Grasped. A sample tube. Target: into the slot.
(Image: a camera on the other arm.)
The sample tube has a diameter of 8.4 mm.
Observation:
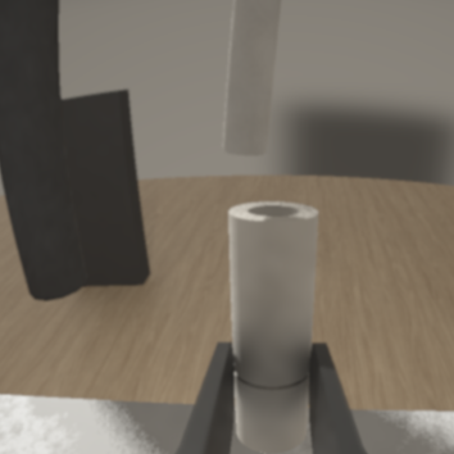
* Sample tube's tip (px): (244, 152)
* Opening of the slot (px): (273, 210)
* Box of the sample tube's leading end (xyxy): [224, 149, 264, 155]
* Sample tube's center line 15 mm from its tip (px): (250, 75)
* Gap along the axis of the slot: 11.6 mm
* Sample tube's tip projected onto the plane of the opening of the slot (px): (244, 210)
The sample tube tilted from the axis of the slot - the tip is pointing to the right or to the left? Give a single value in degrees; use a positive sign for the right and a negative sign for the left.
-4
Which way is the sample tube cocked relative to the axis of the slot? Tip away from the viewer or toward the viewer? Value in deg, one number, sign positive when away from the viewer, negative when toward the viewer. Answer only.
3
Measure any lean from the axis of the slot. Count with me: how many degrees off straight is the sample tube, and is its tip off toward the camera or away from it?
3 degrees, away from the camera.
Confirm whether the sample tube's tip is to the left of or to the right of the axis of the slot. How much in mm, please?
5.6 mm left
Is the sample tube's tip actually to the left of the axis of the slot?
Yes
